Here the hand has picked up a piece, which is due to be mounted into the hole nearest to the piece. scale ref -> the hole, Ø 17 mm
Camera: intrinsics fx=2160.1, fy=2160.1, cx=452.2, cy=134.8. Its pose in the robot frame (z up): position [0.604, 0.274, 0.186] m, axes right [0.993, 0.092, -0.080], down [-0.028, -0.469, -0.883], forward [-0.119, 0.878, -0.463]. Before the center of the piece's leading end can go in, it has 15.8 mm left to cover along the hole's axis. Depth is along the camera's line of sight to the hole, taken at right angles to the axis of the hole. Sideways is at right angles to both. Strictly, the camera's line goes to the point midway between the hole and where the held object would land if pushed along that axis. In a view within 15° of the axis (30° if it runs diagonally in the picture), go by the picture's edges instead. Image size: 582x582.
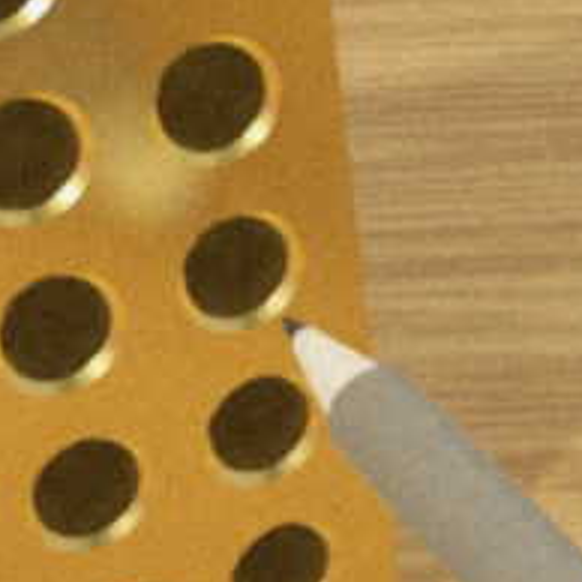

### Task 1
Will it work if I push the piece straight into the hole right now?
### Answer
Yes. It's lined up and straight, so slide it straight in.

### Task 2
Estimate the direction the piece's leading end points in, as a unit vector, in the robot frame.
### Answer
[-0.56, 0.83, 0.00]
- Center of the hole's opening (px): (241, 272)
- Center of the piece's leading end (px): (285, 319)
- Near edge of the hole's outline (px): (208, 238)
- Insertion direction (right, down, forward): [-0.48, -0.37, 0.79]
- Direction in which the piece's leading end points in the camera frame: [-0.48, -0.37, 0.79]
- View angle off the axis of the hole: 36 degrees
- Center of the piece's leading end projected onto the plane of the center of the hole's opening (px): (241, 272)
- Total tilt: 0 degrees
